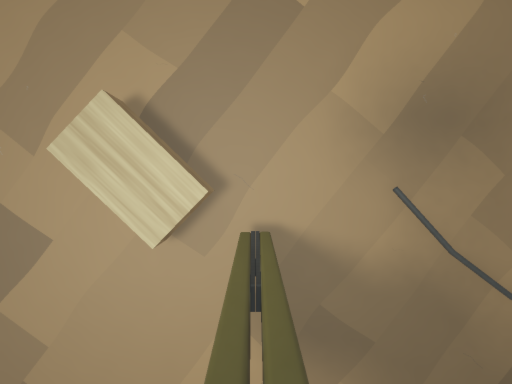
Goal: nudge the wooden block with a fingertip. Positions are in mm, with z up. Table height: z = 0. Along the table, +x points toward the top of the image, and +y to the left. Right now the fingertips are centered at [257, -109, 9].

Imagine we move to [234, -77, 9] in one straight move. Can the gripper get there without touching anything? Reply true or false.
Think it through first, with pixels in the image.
Path of the gripper's tip: [255, 242] to [200, 282]
Height above the table: 9 mm to 9 mm
Nothing is in the way.
Answer: true
